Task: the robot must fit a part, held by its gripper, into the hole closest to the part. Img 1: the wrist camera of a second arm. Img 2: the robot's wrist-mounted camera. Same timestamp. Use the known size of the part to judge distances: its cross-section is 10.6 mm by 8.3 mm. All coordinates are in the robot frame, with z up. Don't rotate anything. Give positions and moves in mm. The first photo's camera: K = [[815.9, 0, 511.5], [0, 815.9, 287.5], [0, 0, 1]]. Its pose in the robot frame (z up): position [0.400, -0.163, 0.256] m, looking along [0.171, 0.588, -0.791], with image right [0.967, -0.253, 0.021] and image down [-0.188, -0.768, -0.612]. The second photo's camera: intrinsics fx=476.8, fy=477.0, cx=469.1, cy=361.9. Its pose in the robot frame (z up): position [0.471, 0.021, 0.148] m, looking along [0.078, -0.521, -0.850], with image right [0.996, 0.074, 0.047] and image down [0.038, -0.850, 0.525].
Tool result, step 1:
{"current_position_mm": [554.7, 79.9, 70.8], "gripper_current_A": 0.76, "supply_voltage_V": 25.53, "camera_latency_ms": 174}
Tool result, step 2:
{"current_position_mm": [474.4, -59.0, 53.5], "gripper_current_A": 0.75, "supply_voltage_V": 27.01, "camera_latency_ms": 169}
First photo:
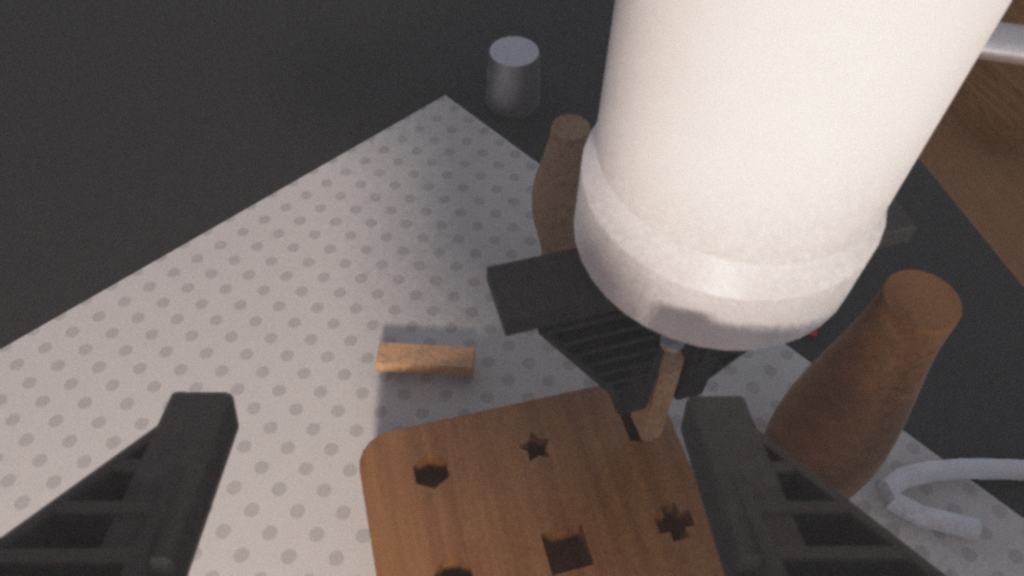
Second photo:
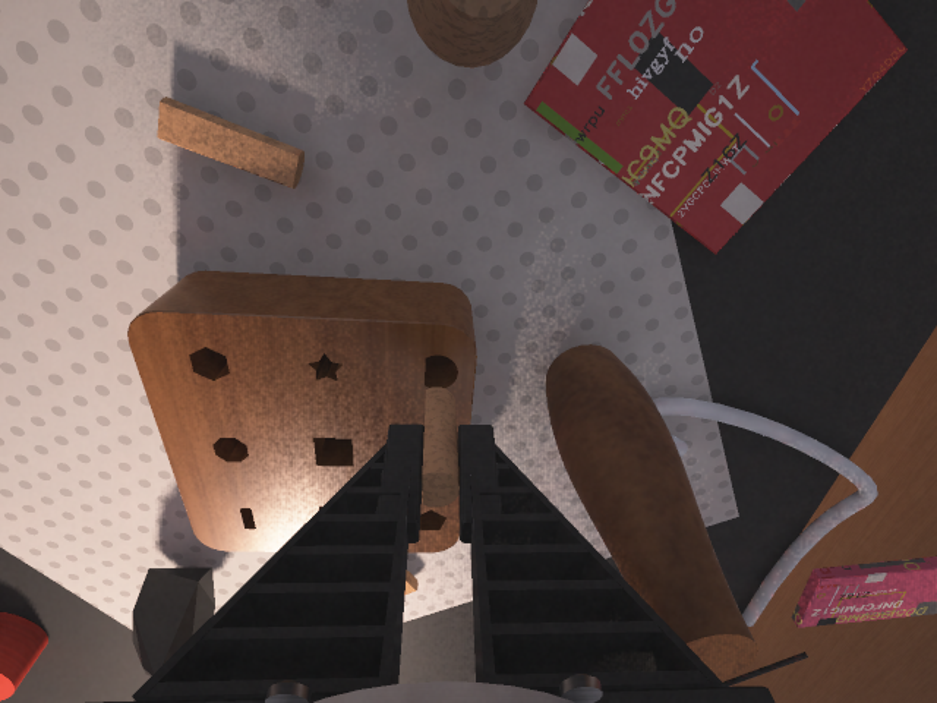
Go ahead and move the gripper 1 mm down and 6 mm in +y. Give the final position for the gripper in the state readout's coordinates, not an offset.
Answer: [474.4, -53.0, 52.5]
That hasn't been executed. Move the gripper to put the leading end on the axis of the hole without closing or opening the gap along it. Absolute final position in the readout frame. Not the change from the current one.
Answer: [474.4, -54.1, 53.5]
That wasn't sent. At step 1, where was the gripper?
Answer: [554.7, 79.9, 70.8]
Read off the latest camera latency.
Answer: 169 ms
